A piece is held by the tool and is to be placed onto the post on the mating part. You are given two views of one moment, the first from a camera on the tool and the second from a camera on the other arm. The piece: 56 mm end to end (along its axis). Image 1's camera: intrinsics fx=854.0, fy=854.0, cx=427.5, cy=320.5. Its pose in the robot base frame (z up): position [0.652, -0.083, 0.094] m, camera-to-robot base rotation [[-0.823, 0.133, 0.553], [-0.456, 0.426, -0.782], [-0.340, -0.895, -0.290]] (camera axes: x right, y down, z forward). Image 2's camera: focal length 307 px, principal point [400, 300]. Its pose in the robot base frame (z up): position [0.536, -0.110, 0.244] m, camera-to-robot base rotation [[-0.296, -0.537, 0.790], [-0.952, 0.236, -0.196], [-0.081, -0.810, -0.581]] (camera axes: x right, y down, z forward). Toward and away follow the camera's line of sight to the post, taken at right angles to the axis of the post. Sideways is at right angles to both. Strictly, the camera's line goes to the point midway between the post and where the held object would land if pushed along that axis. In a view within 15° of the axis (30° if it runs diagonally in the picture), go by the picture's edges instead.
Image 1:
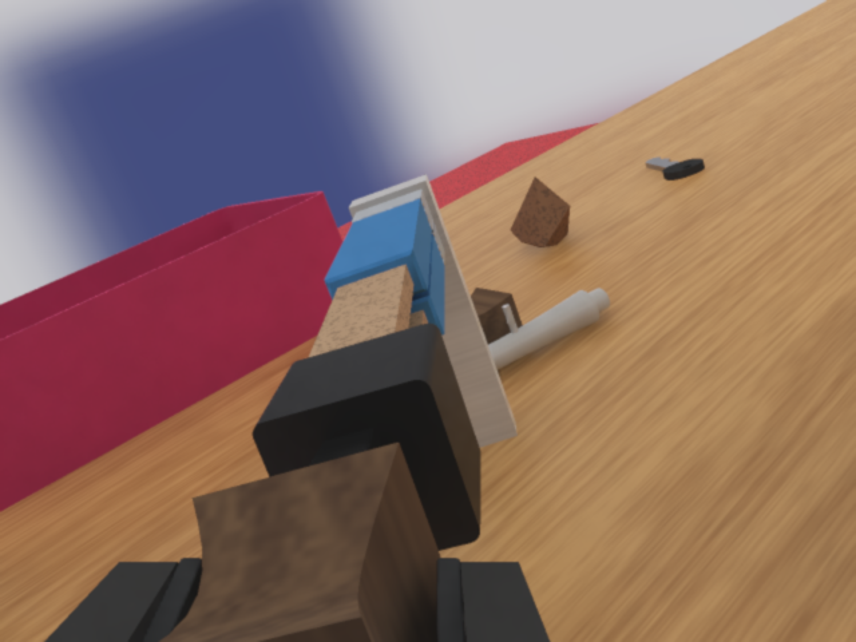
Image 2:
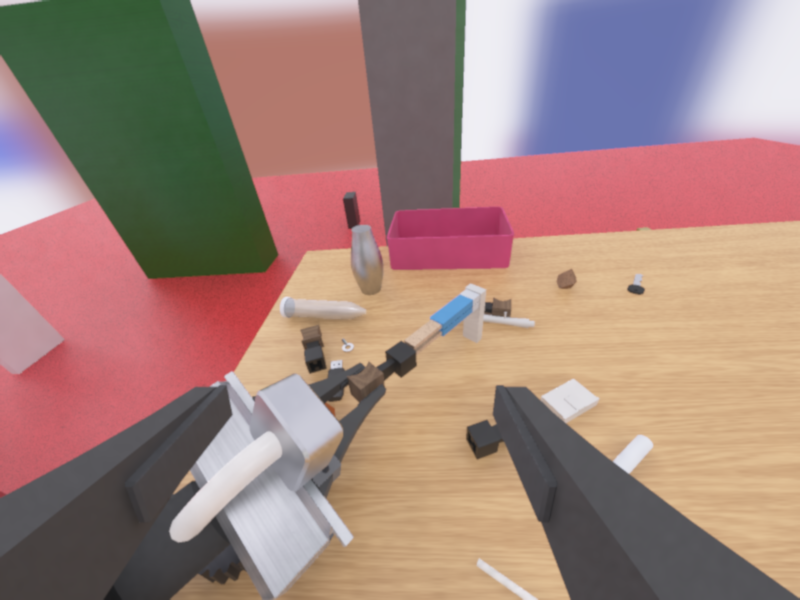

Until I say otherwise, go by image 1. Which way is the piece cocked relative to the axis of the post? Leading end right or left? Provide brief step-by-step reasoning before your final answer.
Leading end at [386, 411]
30 mm back along its center line: [349, 552]
If it were straight, that would be at [365, 553]
The difference has a component of 15.6 px left
At about 11.37 px/mm, that's 15.6 / 11.37 = 1.4 mm
Its rear end leans asin(1.4 / 30) = 3° that way, so its leading end points right
=> Right

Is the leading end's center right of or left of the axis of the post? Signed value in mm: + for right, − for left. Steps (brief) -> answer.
Leading end at [386, 411], post at [365, 394]
Gap along the axis ≈ 3.5 mm
Pushed straight on, it lands at [388, 400]
Its miss has a component of 23.2 px right
Scale that way ≈ 8.0 px/mm
Offset = 23.2 / 8.0 = 2.9 mm
=> +2.9

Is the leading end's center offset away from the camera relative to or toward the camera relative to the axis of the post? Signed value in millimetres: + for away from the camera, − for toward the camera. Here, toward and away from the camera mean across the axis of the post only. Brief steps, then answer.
Image 1: leading end at [386, 411], post at [365, 394]
Image 2: leading end at [408, 353], post at [409, 348]
Let g be the gap along the axis, d the offset away from image 1's camera, and s the offset to the right in image 1
s ≈ 2.9 mm
In image 1 it looks 1.5 mm out along the axis: 0.4 g + 0.91 d - 0.03 s = 1.5
In image 2 it looks 3.0 mm out along the axis: 0.87 g + 0.48 d - 0.05 s = 3.0
Solving: g = 3.5 mm, d = 0.2 mm
=> +0.2

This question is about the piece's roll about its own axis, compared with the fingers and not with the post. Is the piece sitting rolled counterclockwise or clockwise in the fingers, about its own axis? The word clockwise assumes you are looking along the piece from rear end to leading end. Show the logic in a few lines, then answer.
Across its leading end, its midline runs from [314, 431] to [461, 391]
Square in the fingers, that would run from [309, 409] to [464, 413]
So it's rolled about 18° counterclockwise
=> Counterclockwise
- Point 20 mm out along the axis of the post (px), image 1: [349, 471]
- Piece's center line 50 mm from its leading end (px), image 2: [361, 387]
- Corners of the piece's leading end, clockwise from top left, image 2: [400, 339], [416, 351], [417, 366], [401, 355]
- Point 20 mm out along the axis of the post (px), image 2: [392, 361]
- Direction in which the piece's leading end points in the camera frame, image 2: [0.73, -0.43, 0.53]
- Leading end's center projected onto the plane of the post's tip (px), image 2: [411, 351]

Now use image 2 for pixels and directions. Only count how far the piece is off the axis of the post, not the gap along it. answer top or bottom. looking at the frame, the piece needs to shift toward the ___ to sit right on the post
top

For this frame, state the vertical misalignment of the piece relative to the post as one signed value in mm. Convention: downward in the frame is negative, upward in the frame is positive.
-2.9 mm
